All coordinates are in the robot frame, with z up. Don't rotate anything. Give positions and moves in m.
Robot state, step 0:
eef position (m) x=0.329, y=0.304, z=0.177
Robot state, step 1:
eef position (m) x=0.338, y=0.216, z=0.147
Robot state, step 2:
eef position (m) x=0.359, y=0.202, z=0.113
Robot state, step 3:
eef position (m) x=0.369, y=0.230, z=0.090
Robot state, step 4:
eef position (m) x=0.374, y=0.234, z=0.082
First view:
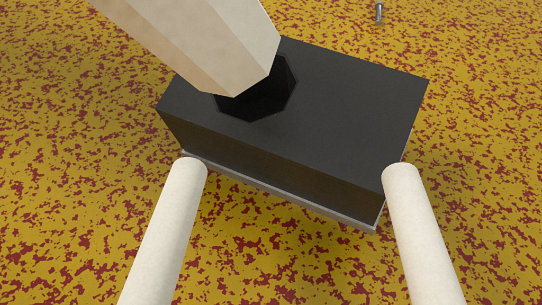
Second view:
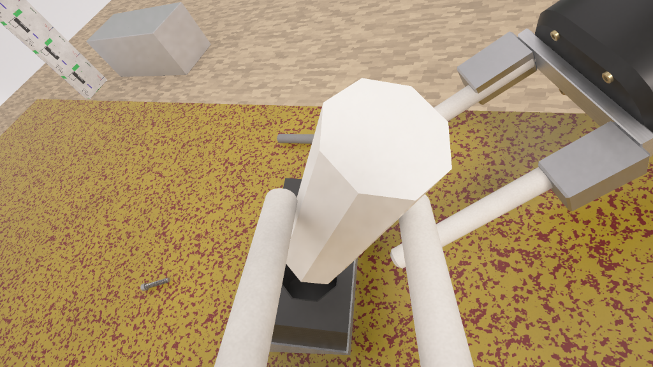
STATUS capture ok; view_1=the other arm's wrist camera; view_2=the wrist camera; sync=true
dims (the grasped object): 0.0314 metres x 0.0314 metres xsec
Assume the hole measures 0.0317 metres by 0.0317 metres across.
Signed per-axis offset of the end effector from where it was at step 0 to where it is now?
x=0.045, y=-0.070, z=-0.095

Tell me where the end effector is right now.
x=0.374, y=0.234, z=0.082
